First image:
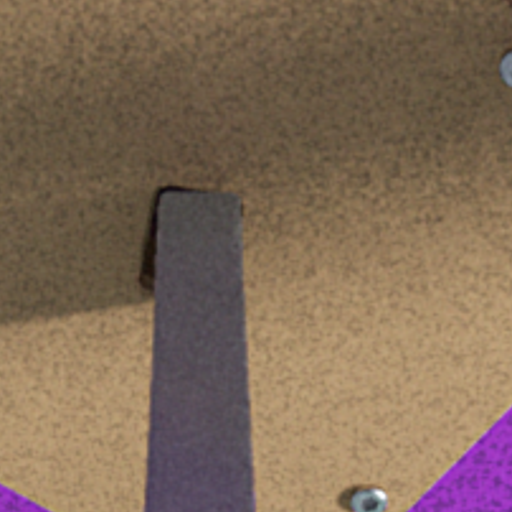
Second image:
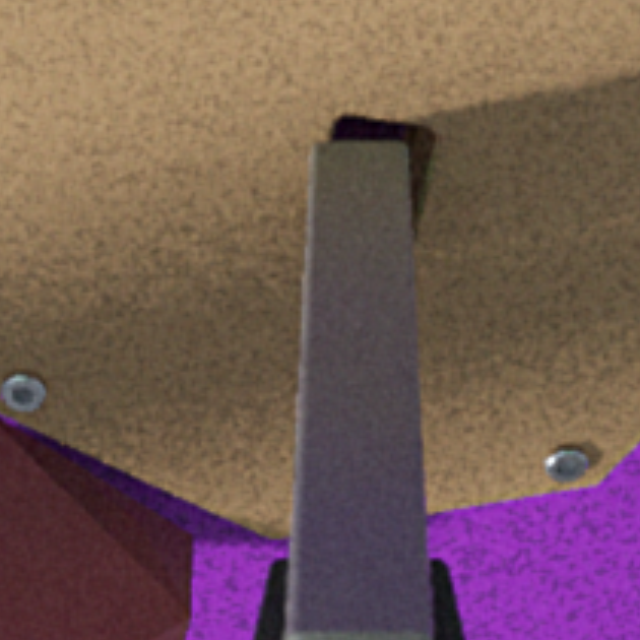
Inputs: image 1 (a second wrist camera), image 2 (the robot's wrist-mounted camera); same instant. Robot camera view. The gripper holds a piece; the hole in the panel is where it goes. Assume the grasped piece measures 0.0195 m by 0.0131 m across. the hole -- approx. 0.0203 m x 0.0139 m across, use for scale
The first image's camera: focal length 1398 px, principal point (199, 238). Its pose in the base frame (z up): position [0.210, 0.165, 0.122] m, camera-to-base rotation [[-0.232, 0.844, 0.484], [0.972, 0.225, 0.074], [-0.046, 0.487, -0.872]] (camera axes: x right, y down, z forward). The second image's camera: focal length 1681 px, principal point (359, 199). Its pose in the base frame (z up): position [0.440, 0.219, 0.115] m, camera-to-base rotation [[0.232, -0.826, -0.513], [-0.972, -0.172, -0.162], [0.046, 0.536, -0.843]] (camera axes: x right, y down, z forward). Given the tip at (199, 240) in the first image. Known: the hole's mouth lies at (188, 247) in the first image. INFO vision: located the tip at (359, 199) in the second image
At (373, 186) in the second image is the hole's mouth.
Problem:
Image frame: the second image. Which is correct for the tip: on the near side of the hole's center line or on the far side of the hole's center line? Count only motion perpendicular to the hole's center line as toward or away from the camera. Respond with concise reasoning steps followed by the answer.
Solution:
The second image: tip at (359, 199), hole at (373, 186)
The first image: tip at (199, 240), hole at (188, 247)
Let g be the gap along the axis, d the offset away from the second image's camera, and s the offset to the right in the second image
s ≈ -2.1 mm
In the second image it looks 1.6 mm out along the axis: 0.53 g + 0.85 d + 0.01 s = 1.6
In the first image it looks -1.3 mm out along the axis: 0.5 g - 0.85 d + 0.15 s = -1.3
Solving: g = 0.6 mm, d = 1.5 mm
Answer: Far side
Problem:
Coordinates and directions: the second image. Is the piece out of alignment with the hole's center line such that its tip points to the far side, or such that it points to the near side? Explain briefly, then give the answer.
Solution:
If it were straight, the piece would be seen about 33° from end-on
It's seen about 31° from end-on
Its rear end leans 33 - 31 = 2° to the near side, so its tip points to the far side
Answer: Far side
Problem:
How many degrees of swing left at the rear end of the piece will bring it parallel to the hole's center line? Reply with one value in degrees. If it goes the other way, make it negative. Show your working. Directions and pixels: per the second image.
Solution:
Tip at (359, 199)
50 mm back along its center line: (359, 429)
If it were straight, that would be at (379, 439)
The difference has a component of 19.4 px left
At about 8.95 px/mm, that's 19.4 / 8.95 = 2.2 mm
Its rear end leans asin(2.2 / 50) = 3° that way, so its tip points right
Answer: -3
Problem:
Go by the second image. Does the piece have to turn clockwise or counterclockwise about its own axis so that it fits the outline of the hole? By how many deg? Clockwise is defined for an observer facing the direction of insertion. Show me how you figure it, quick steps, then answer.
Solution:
Across its tip, its midline runs from (320, 199) to (398, 199)
Matched to the hole, that would run from (320, 192) to (397, 206)
So it's rolled about 12° counterclockwise
Answer: 12° clockwise
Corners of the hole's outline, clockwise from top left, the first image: (159, 185), (243, 203), (216, 306), (136, 290)
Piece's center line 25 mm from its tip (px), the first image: (199, 327)
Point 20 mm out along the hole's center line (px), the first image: (181, 312)
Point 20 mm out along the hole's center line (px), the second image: (381, 269)
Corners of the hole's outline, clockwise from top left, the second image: (338, 114), (439, 131), (406, 254), (308, 239)
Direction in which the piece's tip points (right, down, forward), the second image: [0.00, -0.51, 0.86]
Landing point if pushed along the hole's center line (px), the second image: (359, 197)
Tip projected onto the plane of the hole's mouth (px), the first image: (200, 238)
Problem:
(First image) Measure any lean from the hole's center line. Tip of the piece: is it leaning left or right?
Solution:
Left.
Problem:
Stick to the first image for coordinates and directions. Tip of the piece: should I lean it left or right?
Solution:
Right.
